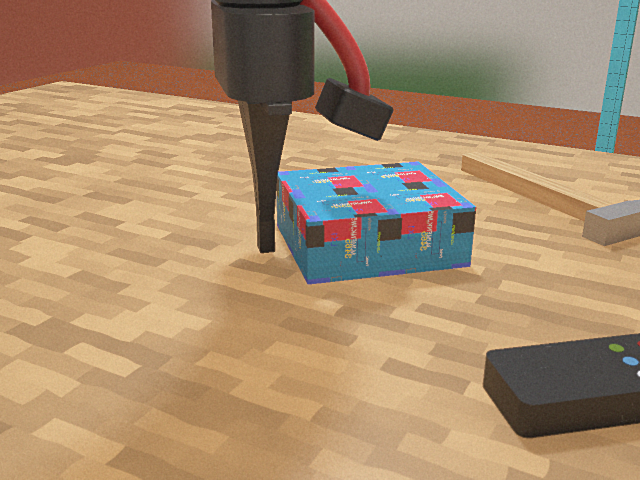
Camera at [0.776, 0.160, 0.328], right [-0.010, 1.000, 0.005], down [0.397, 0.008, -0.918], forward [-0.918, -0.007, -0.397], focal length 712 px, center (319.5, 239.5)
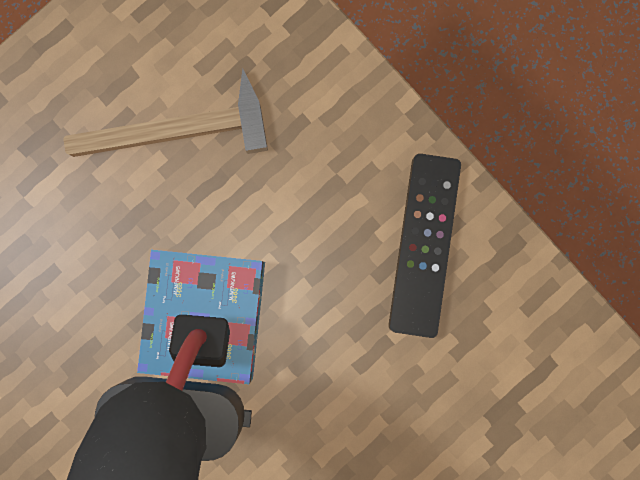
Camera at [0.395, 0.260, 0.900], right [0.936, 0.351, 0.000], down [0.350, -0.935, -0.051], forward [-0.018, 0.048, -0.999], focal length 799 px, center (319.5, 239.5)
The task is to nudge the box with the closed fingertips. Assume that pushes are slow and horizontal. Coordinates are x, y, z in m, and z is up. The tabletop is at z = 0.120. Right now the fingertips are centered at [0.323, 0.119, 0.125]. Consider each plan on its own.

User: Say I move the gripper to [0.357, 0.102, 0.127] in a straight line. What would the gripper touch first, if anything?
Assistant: Nothing

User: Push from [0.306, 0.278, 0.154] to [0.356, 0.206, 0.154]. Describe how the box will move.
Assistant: It slides, and turns clockwise by about 35° (seen from above).

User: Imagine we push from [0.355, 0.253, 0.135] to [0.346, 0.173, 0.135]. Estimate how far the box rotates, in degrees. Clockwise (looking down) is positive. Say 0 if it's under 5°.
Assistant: 12

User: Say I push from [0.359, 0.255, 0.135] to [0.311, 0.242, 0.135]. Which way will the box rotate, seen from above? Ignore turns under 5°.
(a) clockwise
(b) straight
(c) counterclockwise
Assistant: c

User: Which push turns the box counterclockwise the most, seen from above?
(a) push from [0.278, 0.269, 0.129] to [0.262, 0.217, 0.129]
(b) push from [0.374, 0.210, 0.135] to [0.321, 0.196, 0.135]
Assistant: (a)

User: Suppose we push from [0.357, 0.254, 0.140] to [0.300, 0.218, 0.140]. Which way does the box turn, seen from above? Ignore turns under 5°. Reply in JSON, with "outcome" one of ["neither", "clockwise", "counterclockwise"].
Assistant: {"outcome": "counterclockwise"}

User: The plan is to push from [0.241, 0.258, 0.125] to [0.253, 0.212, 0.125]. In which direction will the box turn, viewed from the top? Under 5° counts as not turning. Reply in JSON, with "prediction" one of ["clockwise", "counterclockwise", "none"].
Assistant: {"prediction": "counterclockwise"}

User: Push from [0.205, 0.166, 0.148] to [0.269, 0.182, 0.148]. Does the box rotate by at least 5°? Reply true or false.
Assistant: false

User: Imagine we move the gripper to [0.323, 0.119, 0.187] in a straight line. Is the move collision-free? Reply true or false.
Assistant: true

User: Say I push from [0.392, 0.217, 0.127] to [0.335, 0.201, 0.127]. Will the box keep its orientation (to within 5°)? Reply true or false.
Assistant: true

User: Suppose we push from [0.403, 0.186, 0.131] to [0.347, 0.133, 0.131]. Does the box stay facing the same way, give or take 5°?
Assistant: No

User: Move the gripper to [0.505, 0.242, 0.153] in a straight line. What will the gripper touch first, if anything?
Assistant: The box

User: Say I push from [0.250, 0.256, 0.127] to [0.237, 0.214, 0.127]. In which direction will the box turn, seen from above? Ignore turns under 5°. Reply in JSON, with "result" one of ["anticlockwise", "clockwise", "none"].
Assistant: {"result": "anticlockwise"}

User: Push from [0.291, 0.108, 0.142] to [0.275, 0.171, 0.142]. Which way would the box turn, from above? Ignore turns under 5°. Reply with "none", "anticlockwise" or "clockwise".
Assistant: clockwise
